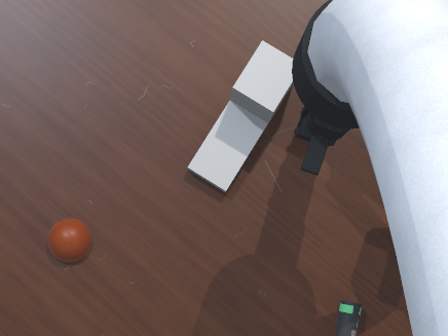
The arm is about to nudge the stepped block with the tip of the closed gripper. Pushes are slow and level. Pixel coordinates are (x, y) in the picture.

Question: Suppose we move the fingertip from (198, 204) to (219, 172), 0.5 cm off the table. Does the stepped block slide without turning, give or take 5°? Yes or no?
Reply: Yes
